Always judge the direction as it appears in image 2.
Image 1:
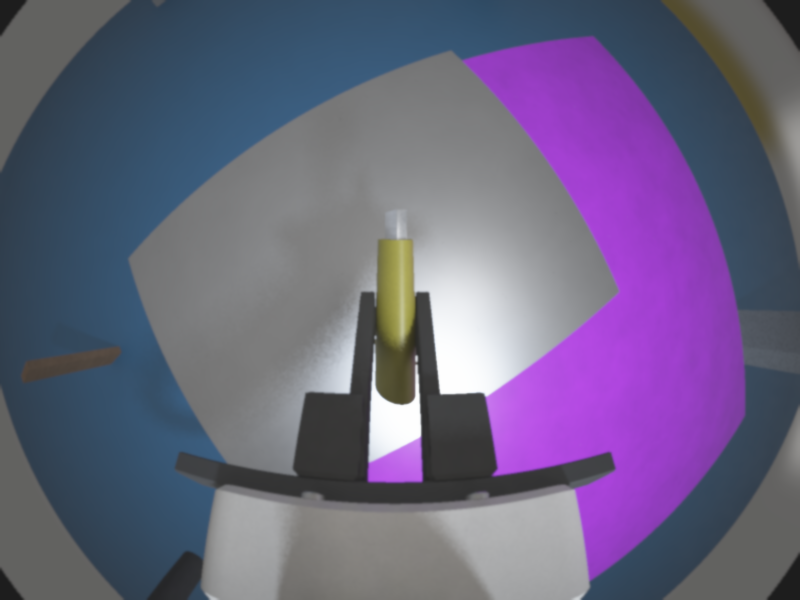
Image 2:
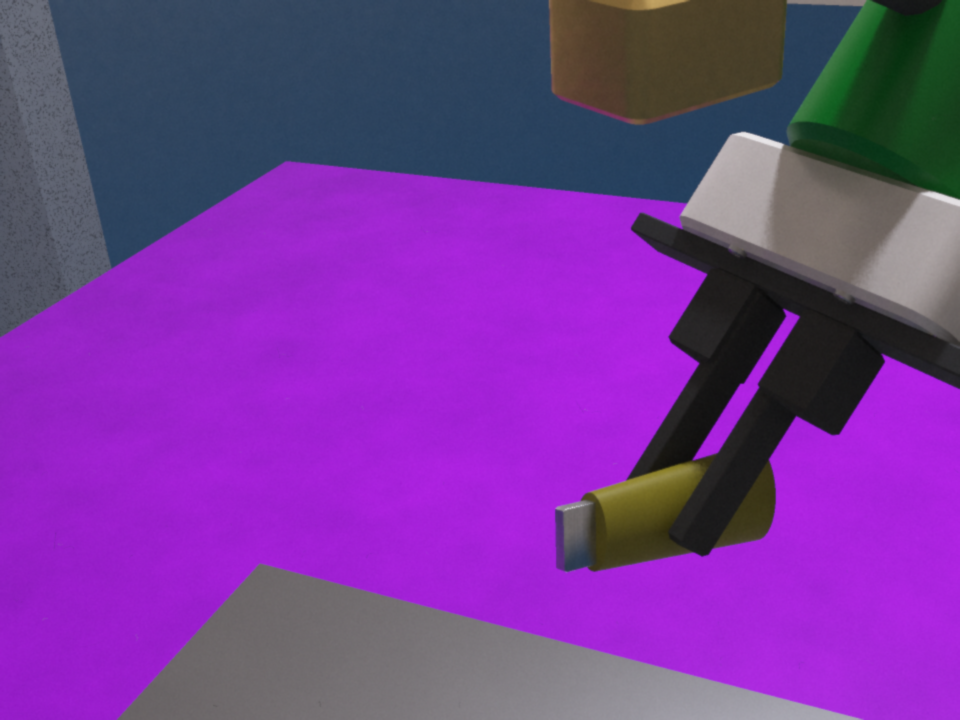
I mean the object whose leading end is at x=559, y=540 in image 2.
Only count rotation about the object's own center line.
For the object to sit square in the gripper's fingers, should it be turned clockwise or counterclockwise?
clockwise
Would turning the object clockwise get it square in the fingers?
yes
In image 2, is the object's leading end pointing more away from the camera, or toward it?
toward
